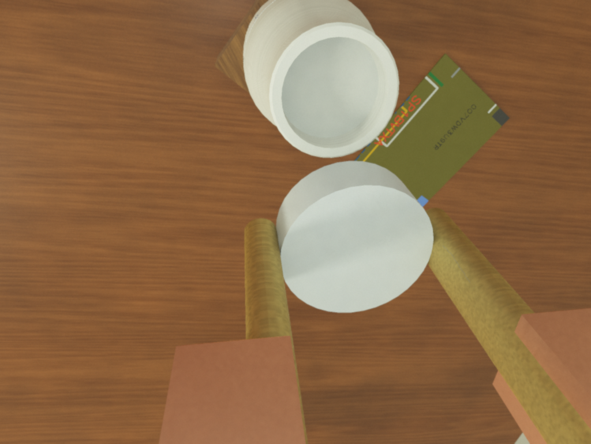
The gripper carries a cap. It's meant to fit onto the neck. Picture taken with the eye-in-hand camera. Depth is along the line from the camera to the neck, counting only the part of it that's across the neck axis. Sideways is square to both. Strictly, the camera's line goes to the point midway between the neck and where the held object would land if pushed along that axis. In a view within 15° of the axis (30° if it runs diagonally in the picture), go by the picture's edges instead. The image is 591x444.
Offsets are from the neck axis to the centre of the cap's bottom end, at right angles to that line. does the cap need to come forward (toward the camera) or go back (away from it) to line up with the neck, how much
forward, 30.9 mm
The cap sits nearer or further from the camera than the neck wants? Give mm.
Further, 30.9 mm.
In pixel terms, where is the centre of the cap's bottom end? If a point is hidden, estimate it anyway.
(344, 225)
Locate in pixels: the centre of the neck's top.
(335, 96)
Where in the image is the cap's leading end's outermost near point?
(312, 171)
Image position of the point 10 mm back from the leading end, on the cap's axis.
(353, 245)
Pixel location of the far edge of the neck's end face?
(361, 147)
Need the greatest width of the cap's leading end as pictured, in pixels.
139 px
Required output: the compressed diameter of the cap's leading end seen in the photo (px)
114 px
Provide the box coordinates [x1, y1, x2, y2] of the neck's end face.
[272, 25, 397, 156]
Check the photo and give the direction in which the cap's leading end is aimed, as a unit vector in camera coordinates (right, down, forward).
[-0.12, -0.52, 0.85]
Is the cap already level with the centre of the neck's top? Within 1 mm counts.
no
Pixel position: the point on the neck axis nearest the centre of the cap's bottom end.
(343, 106)
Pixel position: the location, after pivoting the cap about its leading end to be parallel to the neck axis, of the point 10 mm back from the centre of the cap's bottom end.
(353, 245)
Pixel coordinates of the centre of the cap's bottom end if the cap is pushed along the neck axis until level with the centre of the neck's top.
(337, 208)
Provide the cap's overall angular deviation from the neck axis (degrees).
0 degrees
